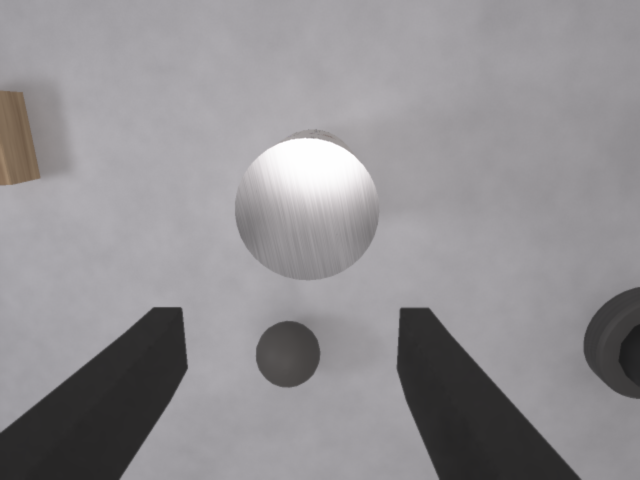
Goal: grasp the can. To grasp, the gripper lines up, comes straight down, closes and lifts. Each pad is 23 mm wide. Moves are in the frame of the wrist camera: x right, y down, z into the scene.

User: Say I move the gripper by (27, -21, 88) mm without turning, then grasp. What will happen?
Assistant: A finger hits the can on the way in.
